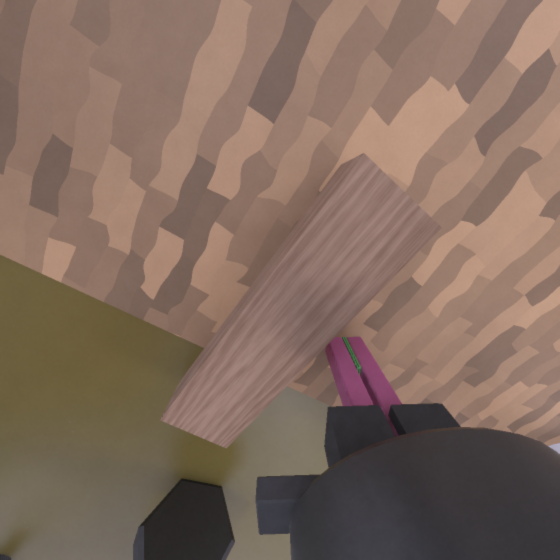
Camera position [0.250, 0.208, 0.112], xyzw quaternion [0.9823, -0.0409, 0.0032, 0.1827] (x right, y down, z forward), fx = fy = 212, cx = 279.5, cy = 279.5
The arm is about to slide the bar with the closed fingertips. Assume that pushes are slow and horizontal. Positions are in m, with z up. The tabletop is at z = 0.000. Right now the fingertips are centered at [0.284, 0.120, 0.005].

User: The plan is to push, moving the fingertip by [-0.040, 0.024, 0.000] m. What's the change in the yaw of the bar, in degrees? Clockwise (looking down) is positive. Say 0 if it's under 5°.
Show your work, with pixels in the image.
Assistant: The push goes from [342, 344] to [275, 316].
In the image, it goes mostly left.
The center of mass is at [276, 324]. Projected to the push's height, it's at [276, 316].
The push's line passes through the center of mass.
Pushing left, through the center of mass, slides it with almost no turn.
Answer: 0
